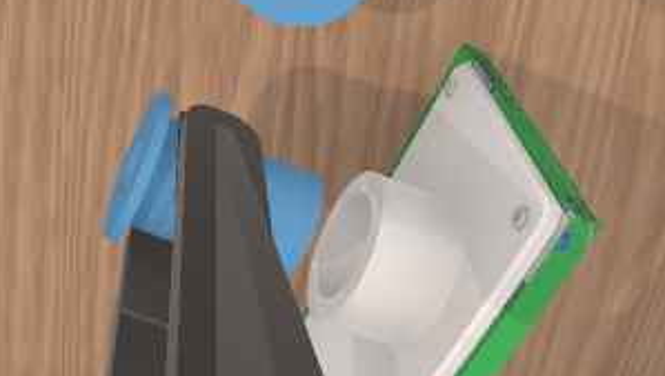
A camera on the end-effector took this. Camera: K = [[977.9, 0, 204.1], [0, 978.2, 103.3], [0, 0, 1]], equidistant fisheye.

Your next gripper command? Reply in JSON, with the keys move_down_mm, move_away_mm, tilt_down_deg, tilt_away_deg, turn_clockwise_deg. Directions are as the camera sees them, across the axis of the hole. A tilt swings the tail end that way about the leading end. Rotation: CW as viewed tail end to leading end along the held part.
{"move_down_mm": 0.0, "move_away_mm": 0.0, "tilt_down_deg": 0, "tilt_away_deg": 0, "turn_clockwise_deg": 0}
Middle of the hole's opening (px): (343, 245)
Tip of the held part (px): (297, 227)
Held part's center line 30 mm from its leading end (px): (143, 168)
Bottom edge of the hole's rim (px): (323, 297)
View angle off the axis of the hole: 69.7°
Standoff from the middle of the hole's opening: 0.0095 m
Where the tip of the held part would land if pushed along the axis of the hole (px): (343, 245)
